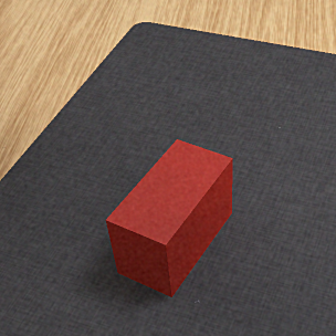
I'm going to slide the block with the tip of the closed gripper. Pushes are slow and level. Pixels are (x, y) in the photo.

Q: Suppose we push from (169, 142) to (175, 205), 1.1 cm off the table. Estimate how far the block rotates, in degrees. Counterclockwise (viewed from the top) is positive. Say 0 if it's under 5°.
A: -15
